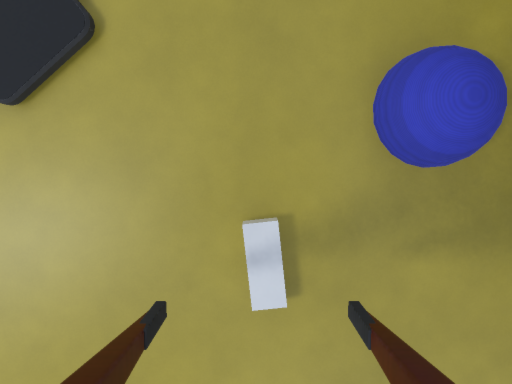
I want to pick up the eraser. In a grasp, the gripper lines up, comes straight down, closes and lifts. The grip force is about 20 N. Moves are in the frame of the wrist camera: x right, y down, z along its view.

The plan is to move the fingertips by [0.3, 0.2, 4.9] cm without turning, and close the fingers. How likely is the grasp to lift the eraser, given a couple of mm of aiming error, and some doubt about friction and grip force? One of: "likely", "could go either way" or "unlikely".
likely
